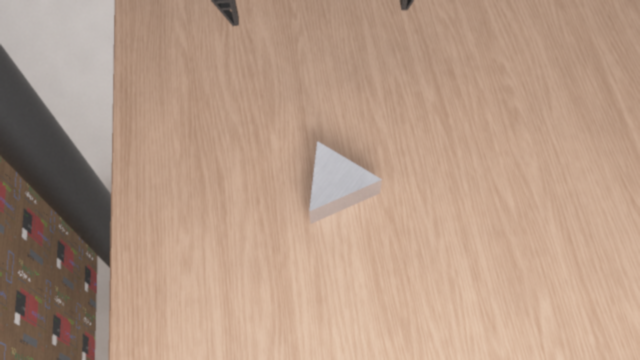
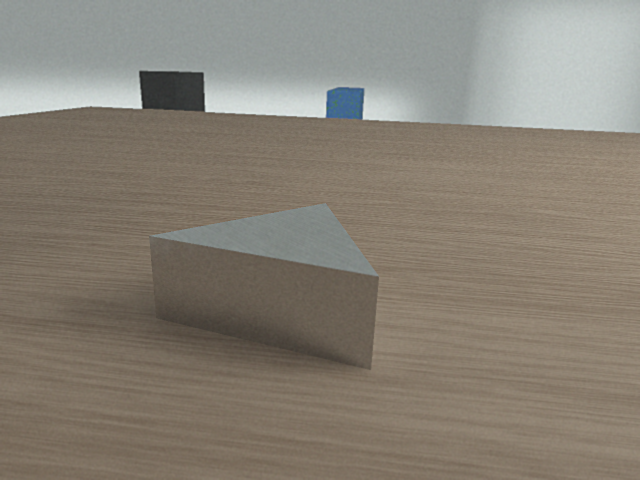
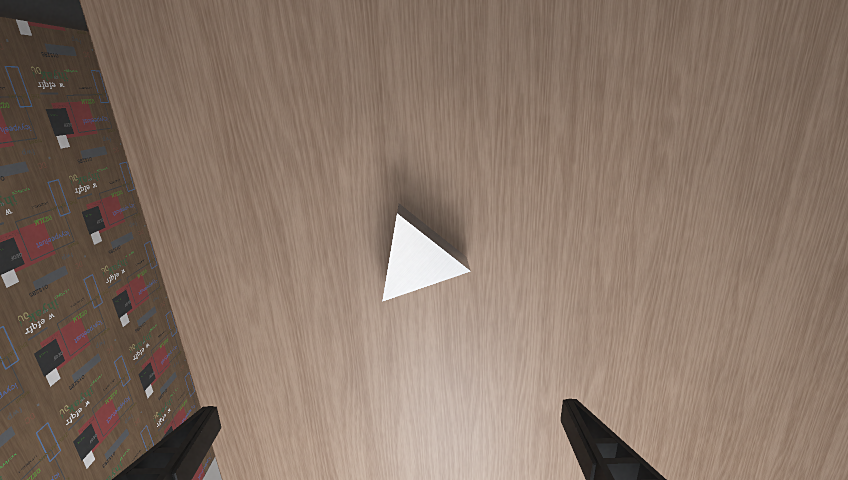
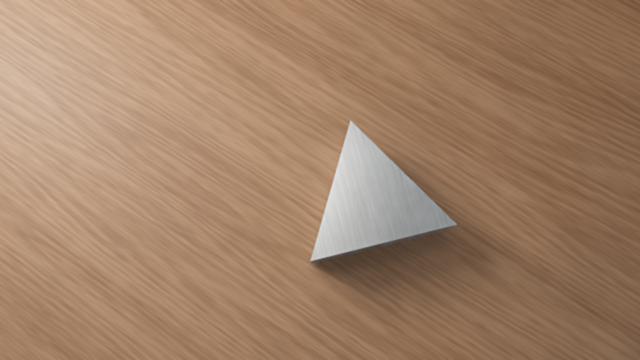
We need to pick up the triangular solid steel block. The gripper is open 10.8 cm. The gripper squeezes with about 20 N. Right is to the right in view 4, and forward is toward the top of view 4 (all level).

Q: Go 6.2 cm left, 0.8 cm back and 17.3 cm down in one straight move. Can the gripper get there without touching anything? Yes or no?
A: Yes
